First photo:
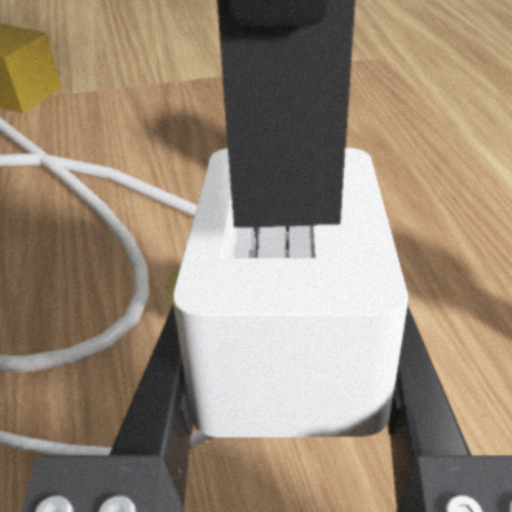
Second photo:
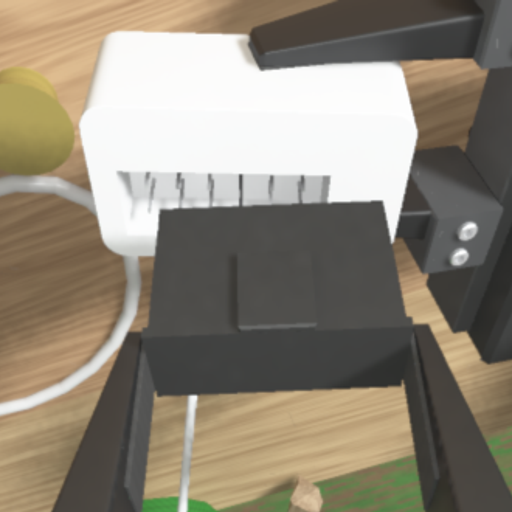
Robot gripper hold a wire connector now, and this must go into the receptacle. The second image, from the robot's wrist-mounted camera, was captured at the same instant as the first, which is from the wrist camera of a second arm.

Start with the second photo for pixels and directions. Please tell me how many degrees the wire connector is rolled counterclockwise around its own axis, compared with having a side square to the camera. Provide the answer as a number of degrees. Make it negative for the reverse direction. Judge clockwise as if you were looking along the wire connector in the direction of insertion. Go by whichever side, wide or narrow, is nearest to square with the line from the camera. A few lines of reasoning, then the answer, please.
Across its leading end, its midline runs from [165, 239] to [378, 231]
Square to the camera, that would run from [165, 240] to [379, 230]
So it's rolled about 1° clockwise
So: -1
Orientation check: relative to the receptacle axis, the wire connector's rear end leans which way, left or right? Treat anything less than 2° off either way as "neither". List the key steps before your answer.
Leading end at [272, 235]
20 mm back along its center line: [276, 316]
If it were straight, that would be at [274, 316]
The difference has a component of 2.2 px right
At about 6.04 px/mm, that's 2.2 / 6.04 = 0.4 mm
Its rear end leans asin(0.4 / 20) = 1° that way, so its leading end points left
So: neither
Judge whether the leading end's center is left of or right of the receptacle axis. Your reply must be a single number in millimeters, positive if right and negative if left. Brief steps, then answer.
Leading end at [272, 235], receptacle at [225, 206]
Gap along the axis ≈ 10.5 mm
Pushed straight in, it lands at [271, 198]
Its miss has a component of 46.3 px right
Scale that way ≈ 5.2 px/mm
Offset = 46.3 / 5.2 = 8.9 mm
So: +8.9
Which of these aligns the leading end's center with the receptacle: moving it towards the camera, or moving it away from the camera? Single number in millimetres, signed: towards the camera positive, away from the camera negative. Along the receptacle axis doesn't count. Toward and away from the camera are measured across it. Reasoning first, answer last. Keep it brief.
The second photo: leading end at [272, 235], receptacle at [225, 206]
The first photo: leading end at [280, 165], receptacle at [271, 200]
Let g be the gap along the axis, d the offset away from the second photo's camera, and s the offset to the right in the second photo
s ≈ 8.9 mm
In the second photo it looks 4.6 mm out along the axis: 0.62 g + 0.78 d - 0.04 s = 4.6
In the first photo it looks 5.4 mm out along the axis: 0.89 g + 0.02 d - 0.45 s = 5.4
Solving: g = 10.6 mm, d = -2.1 mm
So: -2.1
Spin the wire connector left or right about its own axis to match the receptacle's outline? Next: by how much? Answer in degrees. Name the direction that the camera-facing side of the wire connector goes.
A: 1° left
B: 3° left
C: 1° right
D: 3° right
D
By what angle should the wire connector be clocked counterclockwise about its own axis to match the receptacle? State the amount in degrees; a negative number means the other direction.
-3
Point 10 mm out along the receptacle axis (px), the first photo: [269, 147]
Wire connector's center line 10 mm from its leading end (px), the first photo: [280, 102]
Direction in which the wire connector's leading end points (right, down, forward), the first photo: [0.00, 0.77, 0.64]
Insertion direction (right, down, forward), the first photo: [0.00, 0.78, 0.63]
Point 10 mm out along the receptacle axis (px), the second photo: [223, 241]
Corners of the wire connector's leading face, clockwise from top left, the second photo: [159, 207], [383, 198], [375, 260], [171, 269]
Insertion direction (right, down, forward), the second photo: [-0.02, -0.80, 0.60]
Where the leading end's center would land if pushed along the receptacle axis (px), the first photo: [281, 224]
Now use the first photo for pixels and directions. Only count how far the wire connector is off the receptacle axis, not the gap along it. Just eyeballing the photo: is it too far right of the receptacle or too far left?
It's too far right.
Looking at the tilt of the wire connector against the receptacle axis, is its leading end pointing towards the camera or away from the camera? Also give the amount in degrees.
1° away
